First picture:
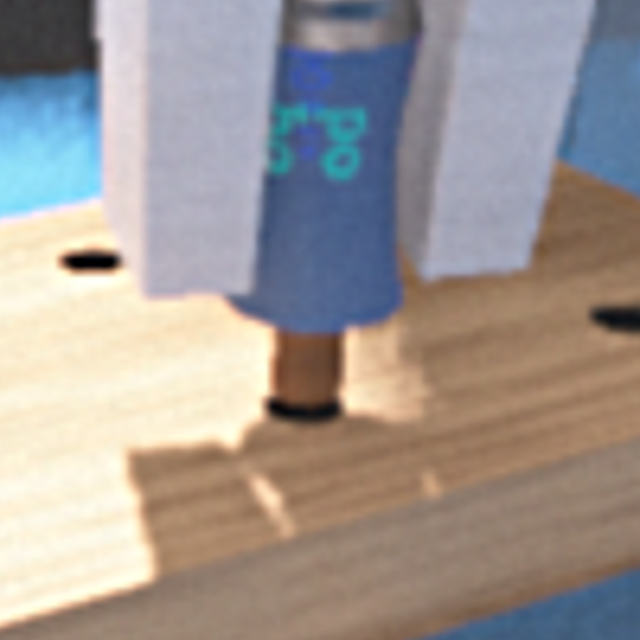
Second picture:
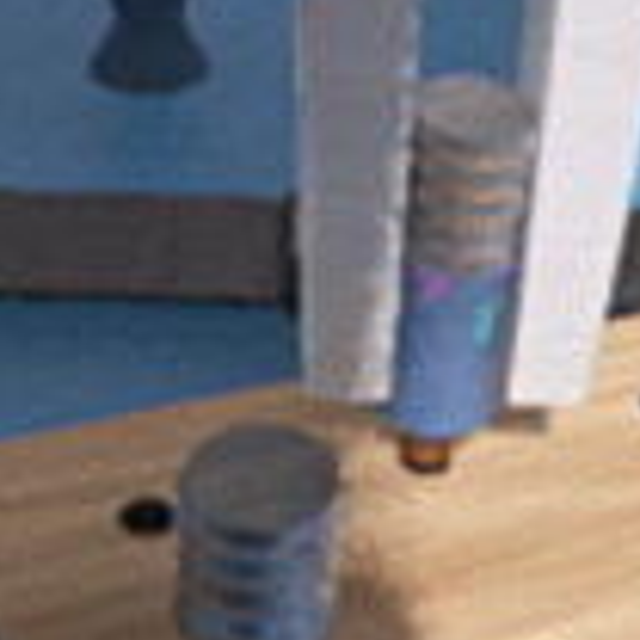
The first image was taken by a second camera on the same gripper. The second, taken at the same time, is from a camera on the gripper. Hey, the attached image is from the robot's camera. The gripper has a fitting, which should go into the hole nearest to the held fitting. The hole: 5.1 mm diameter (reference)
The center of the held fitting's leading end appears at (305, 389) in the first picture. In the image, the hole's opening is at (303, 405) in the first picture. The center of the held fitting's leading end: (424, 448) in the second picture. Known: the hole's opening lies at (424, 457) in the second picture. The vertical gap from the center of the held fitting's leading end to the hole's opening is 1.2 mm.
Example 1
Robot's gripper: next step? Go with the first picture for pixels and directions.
It's lined up and straight, so slide it straight in.
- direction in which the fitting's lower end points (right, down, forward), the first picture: [0.03, 0.87, 0.49]
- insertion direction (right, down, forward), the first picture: [0.03, 0.87, 0.49]
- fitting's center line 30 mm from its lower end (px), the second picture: (464, 185)
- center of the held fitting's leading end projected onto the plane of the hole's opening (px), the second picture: (423, 457)
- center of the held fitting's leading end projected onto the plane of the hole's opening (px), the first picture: (304, 404)
